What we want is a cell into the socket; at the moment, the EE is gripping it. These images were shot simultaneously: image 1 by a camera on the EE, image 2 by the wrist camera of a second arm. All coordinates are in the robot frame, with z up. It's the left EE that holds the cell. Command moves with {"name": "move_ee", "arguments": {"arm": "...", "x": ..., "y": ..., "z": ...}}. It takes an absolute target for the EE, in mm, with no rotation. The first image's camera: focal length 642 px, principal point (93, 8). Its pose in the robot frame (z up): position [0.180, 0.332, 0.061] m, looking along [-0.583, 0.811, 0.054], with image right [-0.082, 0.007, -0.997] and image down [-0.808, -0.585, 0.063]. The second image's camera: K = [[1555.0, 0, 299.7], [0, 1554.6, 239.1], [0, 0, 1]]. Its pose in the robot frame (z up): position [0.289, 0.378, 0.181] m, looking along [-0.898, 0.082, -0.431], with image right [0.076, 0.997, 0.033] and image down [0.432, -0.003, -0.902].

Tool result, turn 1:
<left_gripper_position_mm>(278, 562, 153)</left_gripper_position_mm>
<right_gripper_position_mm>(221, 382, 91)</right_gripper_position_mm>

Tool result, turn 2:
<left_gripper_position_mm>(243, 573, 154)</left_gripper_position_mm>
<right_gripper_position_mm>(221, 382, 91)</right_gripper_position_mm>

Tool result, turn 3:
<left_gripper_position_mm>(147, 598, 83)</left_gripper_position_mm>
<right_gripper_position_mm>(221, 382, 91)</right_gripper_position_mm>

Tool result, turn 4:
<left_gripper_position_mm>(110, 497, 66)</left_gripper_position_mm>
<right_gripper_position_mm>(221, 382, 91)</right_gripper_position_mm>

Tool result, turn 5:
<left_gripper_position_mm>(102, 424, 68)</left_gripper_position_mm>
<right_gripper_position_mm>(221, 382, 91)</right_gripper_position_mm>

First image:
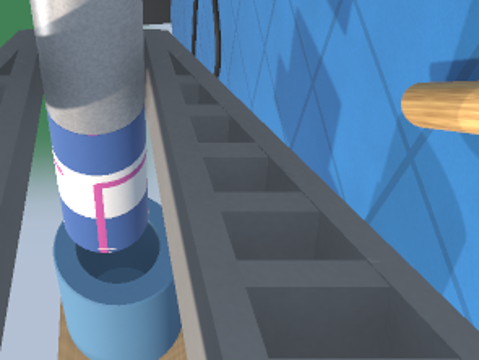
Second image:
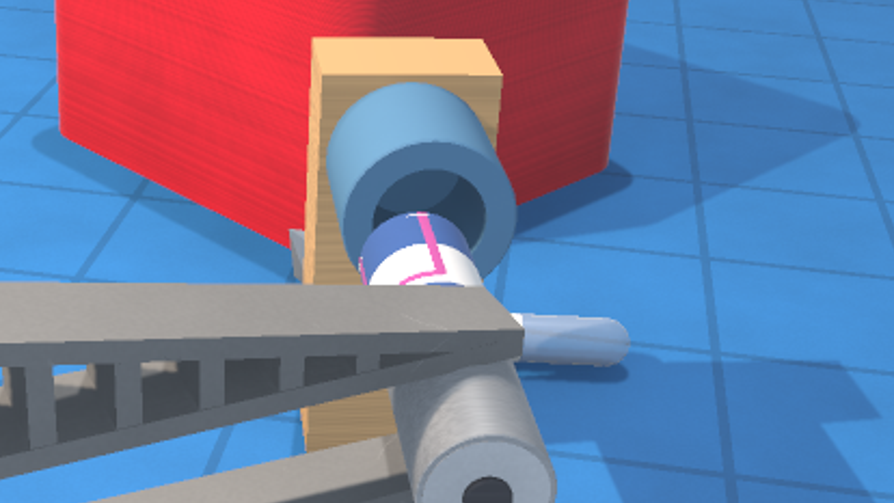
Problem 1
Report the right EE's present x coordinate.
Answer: 221

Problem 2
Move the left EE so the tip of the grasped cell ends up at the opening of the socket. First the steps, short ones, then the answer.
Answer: Now at (102, 424, 68)
Move by (-18, 5, -2)
x: 102 - 18 = 84
y: 424 + 5 = 429
z: 68 - 2 = 66
Final answer: {"name": "move_ee", "arguments": {"arm": "left", "x": 84, "y": 429, "z": 66}}
